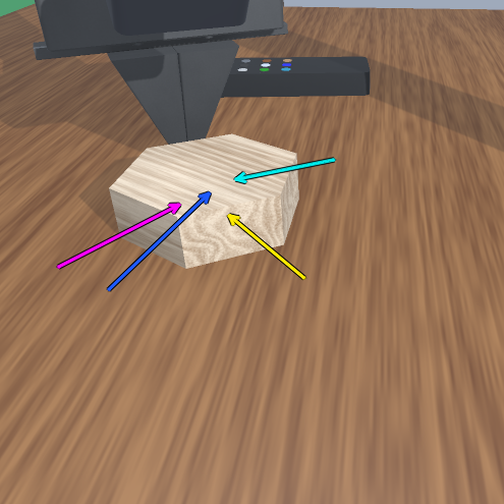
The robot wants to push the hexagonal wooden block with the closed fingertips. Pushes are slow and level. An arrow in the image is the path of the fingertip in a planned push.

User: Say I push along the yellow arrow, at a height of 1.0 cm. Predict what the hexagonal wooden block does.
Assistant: It slides along with almost no turn.
